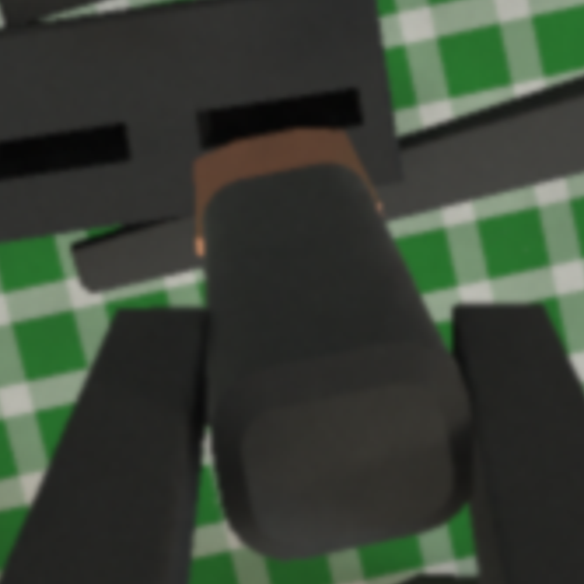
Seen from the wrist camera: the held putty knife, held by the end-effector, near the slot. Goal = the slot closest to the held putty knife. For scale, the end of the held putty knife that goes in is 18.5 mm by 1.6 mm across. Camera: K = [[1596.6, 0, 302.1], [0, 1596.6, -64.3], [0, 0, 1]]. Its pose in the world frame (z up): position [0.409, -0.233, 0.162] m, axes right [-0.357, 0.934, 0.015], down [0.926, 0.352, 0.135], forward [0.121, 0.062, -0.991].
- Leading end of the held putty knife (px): x=267, y=138
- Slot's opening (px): x=279, y=118
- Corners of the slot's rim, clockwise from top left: x=194, y=111, x=358, y=86, x=364, y=125, x=200, y=150
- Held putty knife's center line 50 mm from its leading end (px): x=293, y=242
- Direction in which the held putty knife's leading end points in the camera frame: [-0.07, -0.07, 0.99]
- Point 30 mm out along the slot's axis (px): x=277, y=144
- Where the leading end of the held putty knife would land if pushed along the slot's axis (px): x=268, y=128
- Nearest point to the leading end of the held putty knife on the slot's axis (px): x=278, y=128
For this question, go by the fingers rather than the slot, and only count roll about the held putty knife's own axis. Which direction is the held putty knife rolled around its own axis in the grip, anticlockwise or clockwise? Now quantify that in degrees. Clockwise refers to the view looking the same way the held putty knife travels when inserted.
Anticlockwise, 10°
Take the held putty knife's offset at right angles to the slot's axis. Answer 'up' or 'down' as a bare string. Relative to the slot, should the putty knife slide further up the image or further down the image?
up
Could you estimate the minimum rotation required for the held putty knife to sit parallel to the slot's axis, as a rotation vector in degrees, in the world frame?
[5, -3, 1]
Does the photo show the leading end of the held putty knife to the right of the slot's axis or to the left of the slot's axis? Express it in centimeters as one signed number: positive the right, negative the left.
-0.15
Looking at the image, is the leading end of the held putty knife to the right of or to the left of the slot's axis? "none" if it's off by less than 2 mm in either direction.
none
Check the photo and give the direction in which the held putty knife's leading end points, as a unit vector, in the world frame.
[0.08, -0.03, -1.00]
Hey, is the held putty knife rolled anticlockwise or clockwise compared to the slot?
Anticlockwise
